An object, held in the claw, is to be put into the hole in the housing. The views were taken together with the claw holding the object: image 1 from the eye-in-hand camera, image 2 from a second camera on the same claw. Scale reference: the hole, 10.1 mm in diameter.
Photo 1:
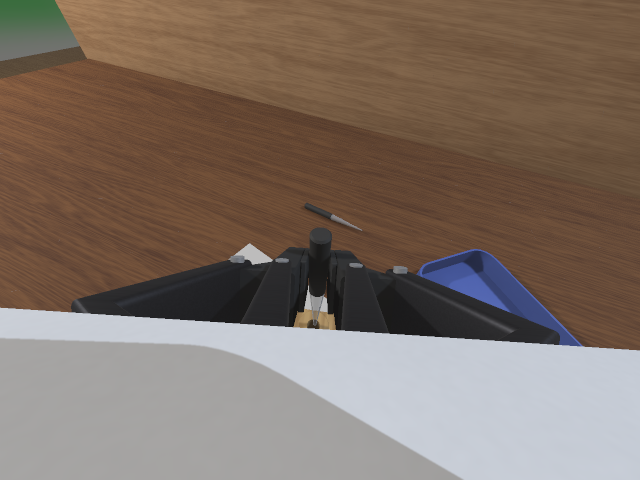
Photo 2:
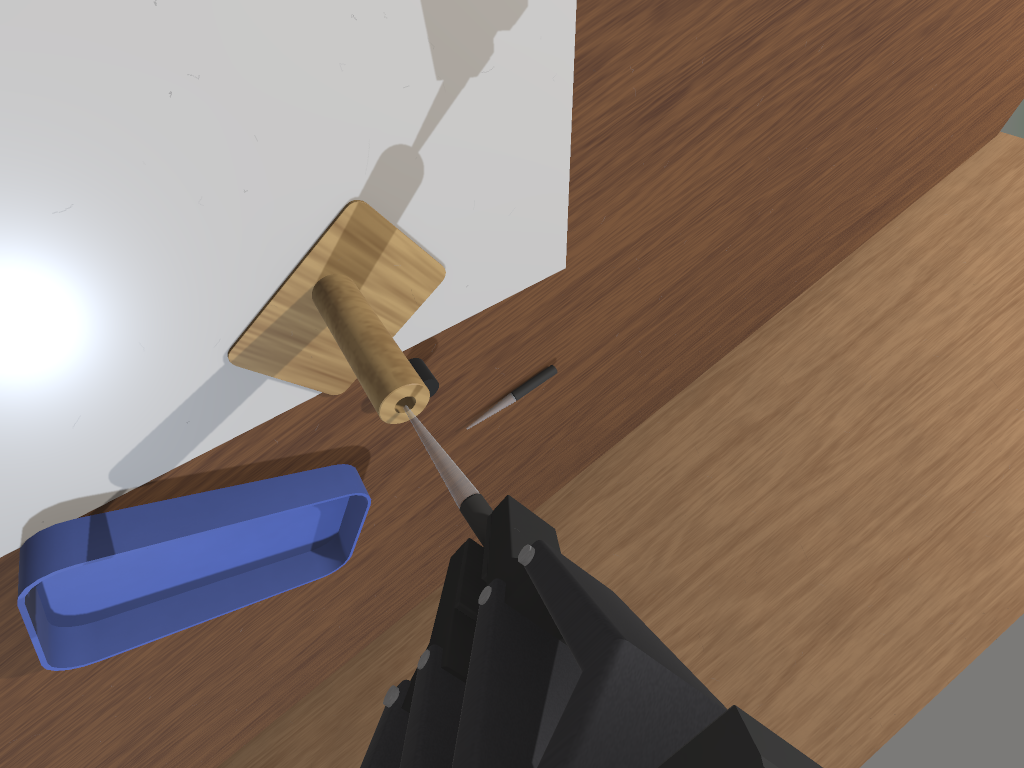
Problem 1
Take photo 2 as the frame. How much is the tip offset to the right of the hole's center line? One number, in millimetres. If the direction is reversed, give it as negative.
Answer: -0.6

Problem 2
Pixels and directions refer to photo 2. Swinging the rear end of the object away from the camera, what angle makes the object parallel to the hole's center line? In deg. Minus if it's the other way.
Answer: 0.4

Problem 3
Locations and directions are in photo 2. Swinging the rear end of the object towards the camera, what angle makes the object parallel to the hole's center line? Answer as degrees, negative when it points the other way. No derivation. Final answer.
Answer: -0.4

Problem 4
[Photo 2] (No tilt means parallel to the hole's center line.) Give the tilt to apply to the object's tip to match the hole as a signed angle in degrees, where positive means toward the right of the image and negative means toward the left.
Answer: +1.7°

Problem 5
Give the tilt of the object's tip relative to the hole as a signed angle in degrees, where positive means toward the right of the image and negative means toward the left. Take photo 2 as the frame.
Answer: -1.7°

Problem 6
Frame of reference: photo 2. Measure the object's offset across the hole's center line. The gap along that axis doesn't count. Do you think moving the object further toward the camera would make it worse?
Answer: No

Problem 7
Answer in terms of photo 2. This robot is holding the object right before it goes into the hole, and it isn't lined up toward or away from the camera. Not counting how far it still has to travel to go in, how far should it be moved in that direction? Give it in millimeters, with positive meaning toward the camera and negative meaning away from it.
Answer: +1.1 mm
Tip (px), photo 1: [314, 324]
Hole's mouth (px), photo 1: [313, 325]
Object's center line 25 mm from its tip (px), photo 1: [315, 310]
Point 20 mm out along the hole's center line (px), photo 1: [314, 315]
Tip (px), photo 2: [405, 407]
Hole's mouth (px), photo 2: [405, 404]
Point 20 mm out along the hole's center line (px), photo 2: [426, 437]
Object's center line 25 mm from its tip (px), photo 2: [432, 447]
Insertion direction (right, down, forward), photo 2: [-0.56, -0.65, 0.52]
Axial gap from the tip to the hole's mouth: 0.2 mm
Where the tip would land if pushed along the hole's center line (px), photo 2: [405, 406]
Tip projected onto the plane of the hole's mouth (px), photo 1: [314, 324]

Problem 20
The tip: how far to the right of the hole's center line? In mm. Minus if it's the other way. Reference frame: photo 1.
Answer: 1.0

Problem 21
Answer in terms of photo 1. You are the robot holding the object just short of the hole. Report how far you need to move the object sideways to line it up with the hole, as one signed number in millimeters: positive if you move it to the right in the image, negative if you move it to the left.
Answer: -1.0 mm
